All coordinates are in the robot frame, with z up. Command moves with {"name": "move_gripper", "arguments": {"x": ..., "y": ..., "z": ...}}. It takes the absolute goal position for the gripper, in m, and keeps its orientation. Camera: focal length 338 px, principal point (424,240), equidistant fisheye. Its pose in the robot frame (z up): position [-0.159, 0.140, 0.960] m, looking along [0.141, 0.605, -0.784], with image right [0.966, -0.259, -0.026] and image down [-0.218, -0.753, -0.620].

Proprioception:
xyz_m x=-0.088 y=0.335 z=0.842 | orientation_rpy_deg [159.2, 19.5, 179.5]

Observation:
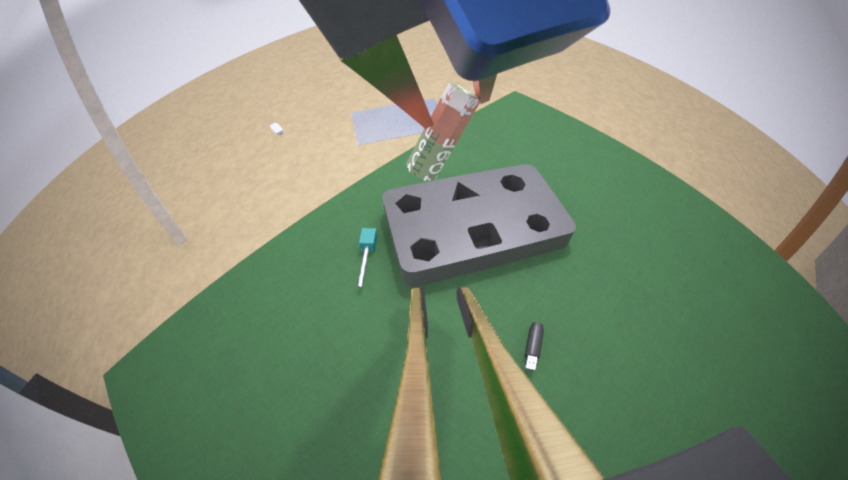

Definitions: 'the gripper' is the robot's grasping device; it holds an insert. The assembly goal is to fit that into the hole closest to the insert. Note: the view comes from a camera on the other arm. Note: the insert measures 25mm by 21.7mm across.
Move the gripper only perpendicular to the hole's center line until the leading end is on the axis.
{"name": "move_gripper", "arguments": {"x": -0.087, "y": 0.334, "z": 0.842}}
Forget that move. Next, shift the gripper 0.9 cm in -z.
{"name": "move_gripper", "arguments": {"x": -0.088, "y": 0.335, "z": 0.833}}
